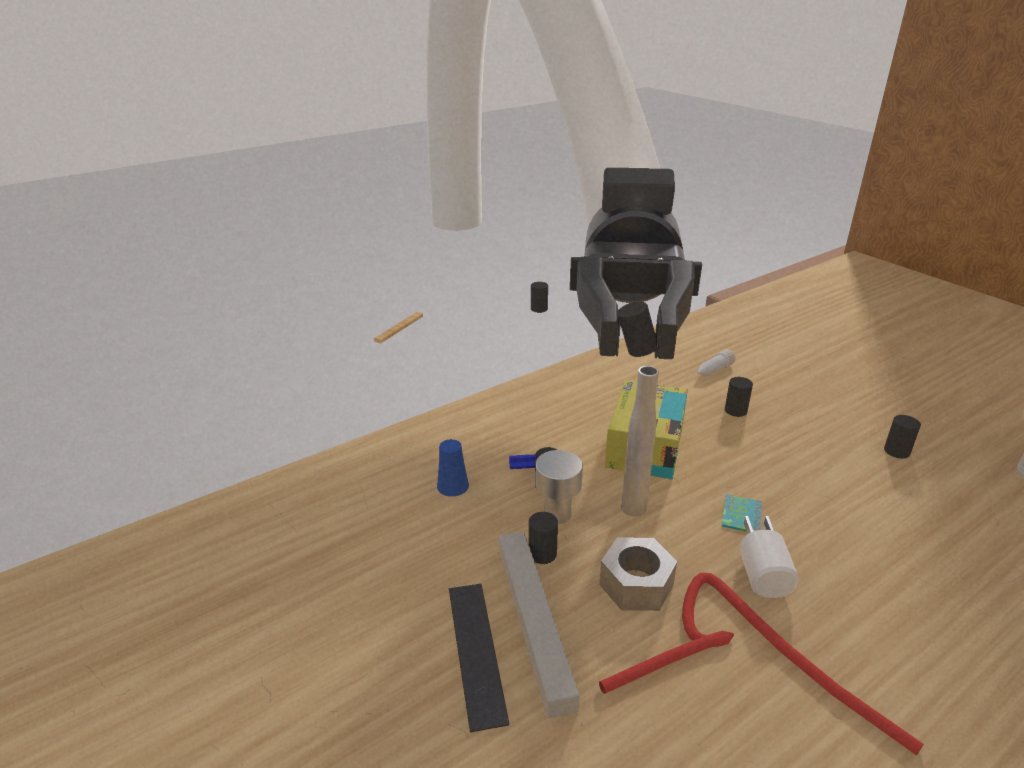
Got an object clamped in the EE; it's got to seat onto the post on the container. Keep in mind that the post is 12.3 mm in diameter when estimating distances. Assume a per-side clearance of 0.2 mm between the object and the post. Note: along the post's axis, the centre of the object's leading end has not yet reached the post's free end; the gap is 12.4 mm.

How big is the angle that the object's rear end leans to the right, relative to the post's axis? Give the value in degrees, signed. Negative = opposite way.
-18
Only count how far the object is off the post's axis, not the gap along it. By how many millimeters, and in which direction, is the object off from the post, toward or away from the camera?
4.1 mm away from the camera
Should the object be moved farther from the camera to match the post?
No
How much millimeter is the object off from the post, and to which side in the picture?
4.4 mm to the left
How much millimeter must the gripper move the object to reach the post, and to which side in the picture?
4.4 mm to the right
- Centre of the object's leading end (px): (643, 348)
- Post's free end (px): (648, 370)
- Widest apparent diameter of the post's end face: 21 px
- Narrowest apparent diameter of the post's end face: 10 px
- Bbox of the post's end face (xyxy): [638, 365, 658, 375]
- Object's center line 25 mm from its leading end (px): (633, 312)
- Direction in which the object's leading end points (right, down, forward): [0.32, 0.82, 0.47]
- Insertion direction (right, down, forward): [0.01, 0.85, 0.53]
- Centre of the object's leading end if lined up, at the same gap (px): (650, 352)
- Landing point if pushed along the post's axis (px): (641, 366)
